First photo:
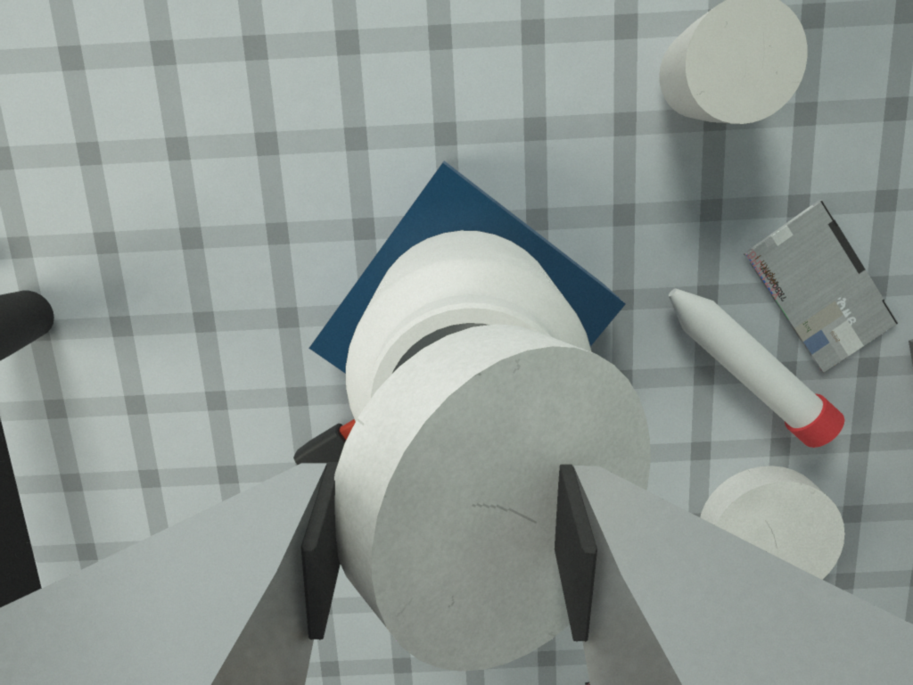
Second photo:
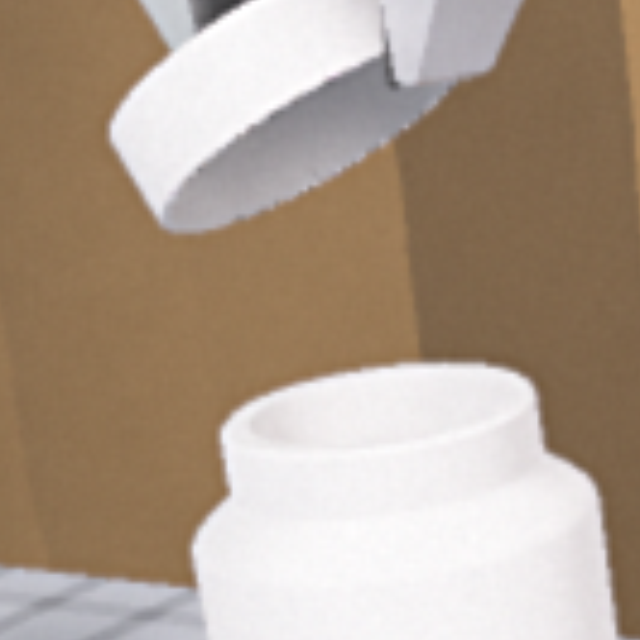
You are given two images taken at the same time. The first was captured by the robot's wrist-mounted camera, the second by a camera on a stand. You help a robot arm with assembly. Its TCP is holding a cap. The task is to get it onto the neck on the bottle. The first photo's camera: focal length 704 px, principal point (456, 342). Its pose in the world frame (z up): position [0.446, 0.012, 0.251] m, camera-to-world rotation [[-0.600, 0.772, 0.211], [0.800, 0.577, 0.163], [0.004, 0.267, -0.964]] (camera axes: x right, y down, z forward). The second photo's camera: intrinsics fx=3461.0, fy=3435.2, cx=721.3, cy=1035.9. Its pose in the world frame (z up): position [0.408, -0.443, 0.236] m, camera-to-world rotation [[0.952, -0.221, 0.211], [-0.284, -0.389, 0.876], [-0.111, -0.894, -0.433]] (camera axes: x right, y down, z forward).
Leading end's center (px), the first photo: (476, 476)
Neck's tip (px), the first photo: (471, 406)
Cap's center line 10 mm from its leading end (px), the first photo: (513, 503)
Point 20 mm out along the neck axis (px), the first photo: (474, 444)
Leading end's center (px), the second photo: (319, 135)
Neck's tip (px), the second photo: (377, 406)
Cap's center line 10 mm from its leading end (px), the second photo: (283, 73)
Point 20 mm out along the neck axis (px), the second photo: (355, 271)
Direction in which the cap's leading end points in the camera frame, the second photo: [0.50, 0.86, 0.04]
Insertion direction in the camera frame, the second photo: [0.11, 0.89, 0.43]
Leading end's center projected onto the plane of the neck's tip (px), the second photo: (364, 412)
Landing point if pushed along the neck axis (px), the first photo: (470, 393)

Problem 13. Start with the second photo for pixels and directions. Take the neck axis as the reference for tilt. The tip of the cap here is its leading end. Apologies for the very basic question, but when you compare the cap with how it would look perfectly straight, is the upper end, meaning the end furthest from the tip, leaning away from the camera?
Yes

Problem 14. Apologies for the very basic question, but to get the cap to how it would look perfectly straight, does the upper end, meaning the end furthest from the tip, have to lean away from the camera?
No

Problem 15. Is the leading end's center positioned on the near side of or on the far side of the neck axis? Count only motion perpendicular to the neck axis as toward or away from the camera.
Near side

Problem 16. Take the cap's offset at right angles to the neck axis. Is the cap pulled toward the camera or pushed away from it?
pulled

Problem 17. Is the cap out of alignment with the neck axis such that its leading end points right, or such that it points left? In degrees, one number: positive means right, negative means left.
21

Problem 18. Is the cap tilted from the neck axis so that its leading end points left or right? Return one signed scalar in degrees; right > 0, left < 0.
21

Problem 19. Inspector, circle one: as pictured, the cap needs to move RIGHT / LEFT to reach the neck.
Right

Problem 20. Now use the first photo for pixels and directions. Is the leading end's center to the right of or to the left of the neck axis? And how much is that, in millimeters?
Left, 0.1 mm

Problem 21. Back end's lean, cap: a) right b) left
a

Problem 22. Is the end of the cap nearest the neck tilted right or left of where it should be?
left
